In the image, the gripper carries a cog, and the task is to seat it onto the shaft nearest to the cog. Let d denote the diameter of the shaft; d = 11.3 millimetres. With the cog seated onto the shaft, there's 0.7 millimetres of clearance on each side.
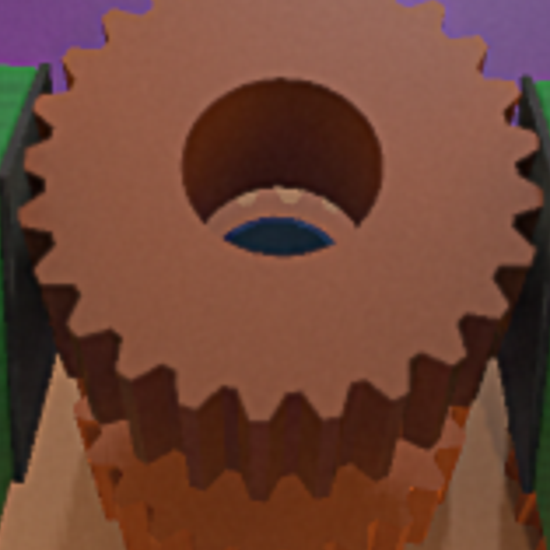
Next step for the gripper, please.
It's lined up and straight, so slide it straight on.
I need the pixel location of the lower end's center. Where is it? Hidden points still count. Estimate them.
(279, 267)
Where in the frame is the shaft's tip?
(276, 281)
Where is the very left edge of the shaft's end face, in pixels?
(211, 279)
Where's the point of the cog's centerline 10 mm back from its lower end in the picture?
(281, 201)
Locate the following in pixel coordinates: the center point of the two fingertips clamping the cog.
(282, 212)
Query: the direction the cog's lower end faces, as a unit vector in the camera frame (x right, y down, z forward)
[-0.04, 0.59, 0.81]
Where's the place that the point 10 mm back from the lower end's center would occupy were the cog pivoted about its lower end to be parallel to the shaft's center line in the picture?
(281, 201)
